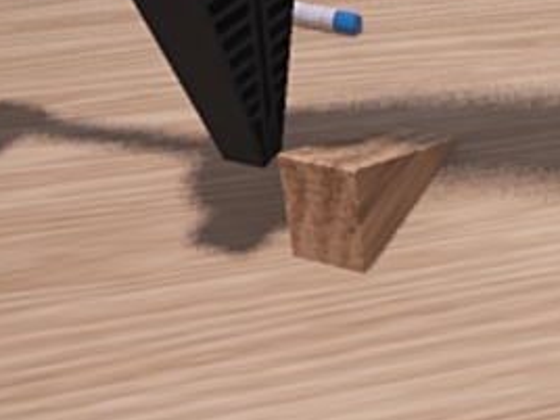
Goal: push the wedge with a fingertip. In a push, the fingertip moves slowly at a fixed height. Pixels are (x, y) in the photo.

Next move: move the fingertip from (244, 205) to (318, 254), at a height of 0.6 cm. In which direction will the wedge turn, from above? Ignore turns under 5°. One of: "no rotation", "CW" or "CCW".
CCW
